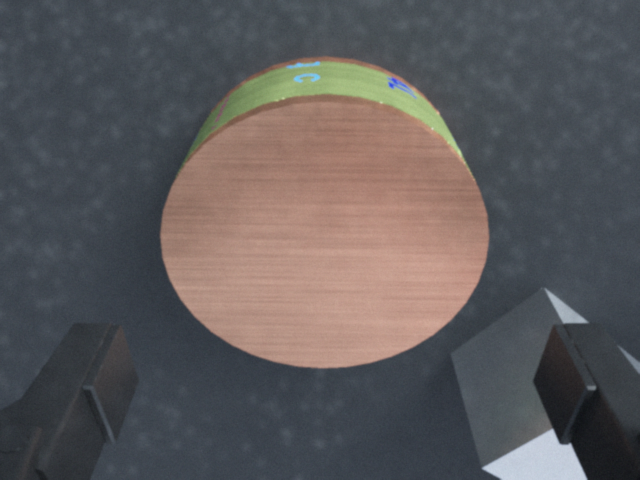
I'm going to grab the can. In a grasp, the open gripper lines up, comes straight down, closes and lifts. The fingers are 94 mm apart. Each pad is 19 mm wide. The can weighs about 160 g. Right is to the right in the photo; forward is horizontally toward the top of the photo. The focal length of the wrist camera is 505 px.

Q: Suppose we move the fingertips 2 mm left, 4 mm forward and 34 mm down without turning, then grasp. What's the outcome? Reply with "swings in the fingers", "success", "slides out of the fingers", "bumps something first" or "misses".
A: success
